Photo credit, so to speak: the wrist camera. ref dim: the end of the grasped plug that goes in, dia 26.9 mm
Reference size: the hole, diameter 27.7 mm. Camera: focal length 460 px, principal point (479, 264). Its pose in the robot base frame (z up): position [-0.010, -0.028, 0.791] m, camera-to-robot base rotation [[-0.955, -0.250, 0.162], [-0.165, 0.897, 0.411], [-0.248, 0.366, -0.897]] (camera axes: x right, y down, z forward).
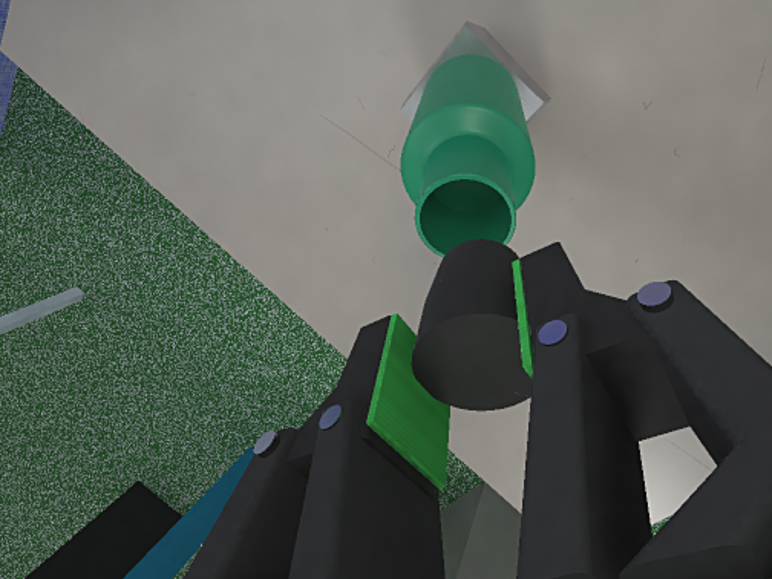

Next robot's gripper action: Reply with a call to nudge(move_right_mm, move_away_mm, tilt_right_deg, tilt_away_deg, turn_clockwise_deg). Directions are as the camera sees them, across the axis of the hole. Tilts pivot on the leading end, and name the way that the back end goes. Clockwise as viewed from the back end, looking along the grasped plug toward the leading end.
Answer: nudge(-4.7, -1.2, 0, 0, 0)

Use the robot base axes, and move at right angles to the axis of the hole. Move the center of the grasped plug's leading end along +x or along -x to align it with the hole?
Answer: +x

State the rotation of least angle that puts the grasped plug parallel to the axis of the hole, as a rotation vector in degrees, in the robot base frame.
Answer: [0, 0, 0]

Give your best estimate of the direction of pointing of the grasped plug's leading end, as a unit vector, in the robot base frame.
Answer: [0.28, -0.18, -0.94]

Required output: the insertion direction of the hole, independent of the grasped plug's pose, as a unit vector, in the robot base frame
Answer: [0.28, -0.18, -0.94]

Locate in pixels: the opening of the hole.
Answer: (465, 221)

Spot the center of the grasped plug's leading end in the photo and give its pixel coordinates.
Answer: (481, 275)

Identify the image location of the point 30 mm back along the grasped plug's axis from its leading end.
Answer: (481, 362)

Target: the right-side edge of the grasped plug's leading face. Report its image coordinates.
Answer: (524, 276)

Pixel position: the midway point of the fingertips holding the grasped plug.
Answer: (479, 324)

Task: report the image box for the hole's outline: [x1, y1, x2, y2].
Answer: [419, 179, 511, 259]

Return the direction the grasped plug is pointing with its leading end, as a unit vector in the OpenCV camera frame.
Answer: [0.00, -0.58, 0.82]

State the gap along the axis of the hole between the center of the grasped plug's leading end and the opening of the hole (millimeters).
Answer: 25.4 mm

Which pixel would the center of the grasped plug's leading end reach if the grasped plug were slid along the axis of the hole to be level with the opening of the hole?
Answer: (481, 225)

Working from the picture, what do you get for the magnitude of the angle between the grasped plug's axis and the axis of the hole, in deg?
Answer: 0 deg
